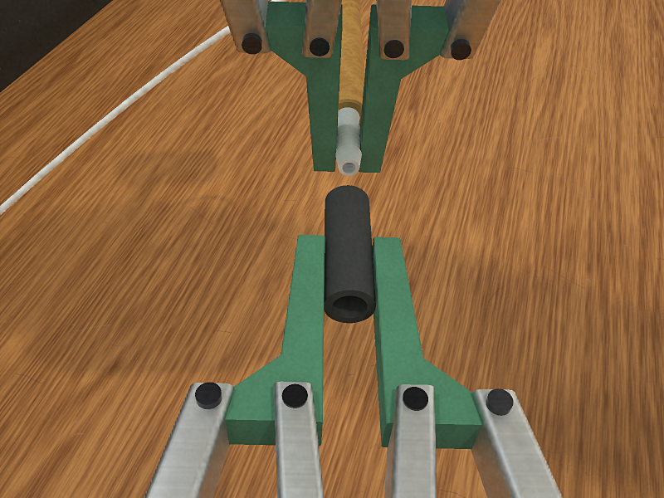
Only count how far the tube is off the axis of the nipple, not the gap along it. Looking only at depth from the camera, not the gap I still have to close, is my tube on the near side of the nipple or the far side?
It's on the far side.
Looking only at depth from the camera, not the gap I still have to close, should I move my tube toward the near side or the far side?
Toward the near side.
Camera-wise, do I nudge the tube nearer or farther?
nearer
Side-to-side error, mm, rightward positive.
-0.8 mm
